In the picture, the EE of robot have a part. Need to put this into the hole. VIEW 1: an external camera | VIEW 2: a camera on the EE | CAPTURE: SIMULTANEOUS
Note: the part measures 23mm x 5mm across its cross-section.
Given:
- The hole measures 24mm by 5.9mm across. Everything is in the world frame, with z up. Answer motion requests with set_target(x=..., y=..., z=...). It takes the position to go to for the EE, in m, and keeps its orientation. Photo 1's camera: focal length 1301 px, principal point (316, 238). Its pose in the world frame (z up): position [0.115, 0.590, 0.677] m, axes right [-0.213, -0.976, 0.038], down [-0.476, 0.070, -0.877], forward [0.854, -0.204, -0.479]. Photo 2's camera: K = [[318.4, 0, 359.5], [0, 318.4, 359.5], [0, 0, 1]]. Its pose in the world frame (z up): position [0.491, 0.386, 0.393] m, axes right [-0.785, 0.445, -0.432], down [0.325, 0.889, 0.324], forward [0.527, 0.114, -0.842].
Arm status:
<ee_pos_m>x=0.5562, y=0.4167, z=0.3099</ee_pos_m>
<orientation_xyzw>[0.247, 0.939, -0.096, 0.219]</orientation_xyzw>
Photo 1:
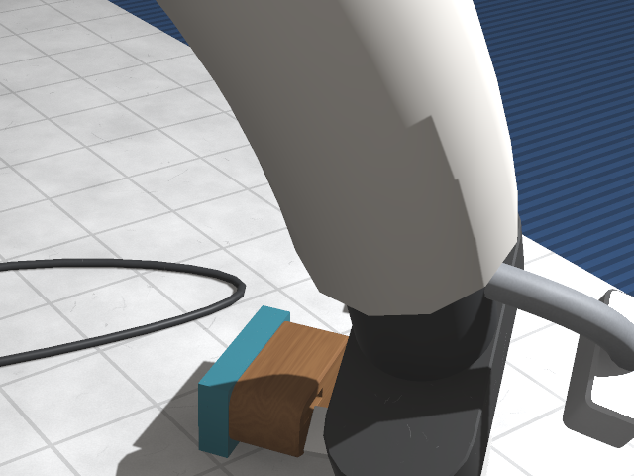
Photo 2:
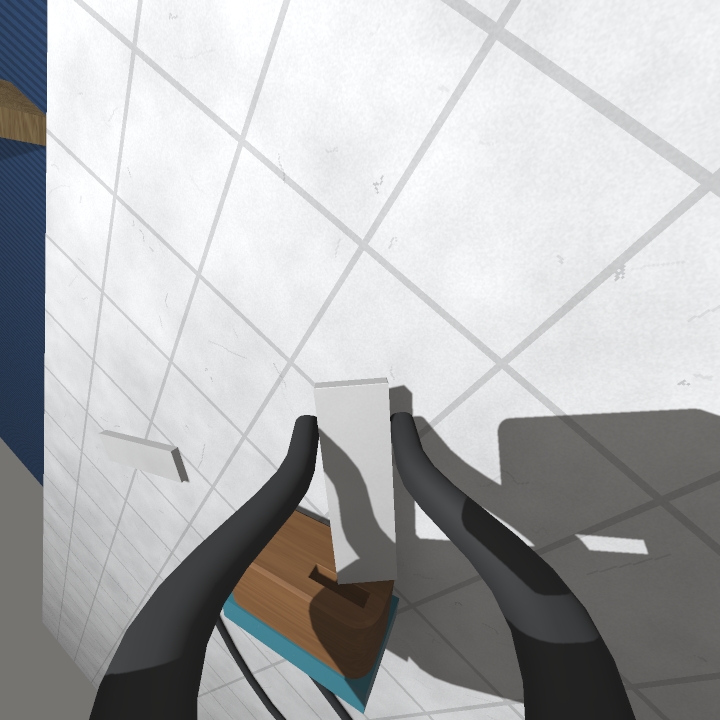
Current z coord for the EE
0.3099 m
